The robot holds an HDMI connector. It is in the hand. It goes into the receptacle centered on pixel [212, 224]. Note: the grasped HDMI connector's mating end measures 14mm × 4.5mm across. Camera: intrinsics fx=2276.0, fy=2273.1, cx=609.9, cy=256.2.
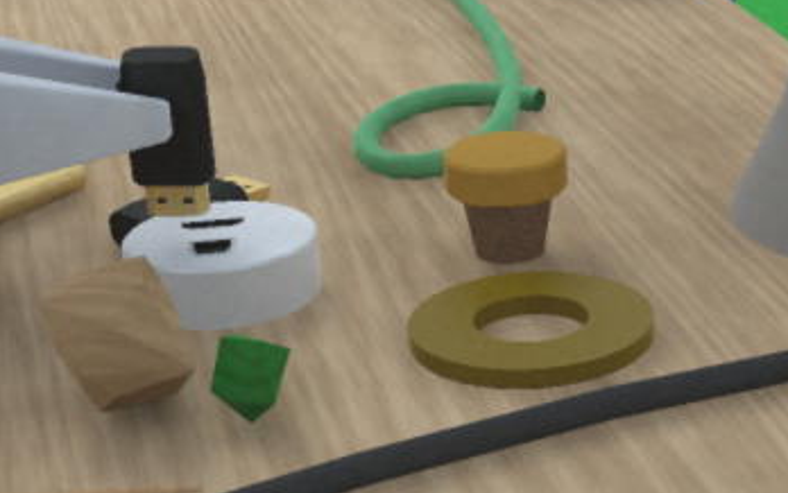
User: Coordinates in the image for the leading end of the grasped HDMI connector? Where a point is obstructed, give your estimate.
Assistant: (178, 212)

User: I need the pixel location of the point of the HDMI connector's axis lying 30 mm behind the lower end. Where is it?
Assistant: (164, 94)

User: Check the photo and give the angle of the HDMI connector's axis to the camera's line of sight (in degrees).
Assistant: 64°

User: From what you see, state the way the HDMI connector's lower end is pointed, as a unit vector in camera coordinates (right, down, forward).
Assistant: [0.02, 0.88, 0.47]

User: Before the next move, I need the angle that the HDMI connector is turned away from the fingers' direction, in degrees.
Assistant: 91°

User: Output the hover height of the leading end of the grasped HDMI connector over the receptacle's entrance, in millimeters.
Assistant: 6 mm

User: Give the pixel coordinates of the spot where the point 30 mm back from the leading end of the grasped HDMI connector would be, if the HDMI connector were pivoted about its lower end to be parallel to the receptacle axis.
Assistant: (164, 89)

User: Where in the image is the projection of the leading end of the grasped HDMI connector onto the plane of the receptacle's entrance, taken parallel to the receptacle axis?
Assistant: (181, 237)

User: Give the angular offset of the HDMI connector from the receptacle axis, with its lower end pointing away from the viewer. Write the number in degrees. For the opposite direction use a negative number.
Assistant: 6

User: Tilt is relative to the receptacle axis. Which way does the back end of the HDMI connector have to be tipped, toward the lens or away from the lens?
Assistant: Away from the lens

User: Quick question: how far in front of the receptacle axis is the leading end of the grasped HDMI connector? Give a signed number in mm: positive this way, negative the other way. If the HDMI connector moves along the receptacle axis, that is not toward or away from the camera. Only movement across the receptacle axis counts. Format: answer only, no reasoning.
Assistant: 7

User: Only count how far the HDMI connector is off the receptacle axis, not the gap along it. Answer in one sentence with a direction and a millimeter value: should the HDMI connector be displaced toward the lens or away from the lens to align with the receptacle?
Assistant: It should be displaced 7 mm away from the lens.

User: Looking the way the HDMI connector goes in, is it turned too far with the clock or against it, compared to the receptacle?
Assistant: With it

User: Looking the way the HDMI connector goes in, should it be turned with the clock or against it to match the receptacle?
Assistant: Against it
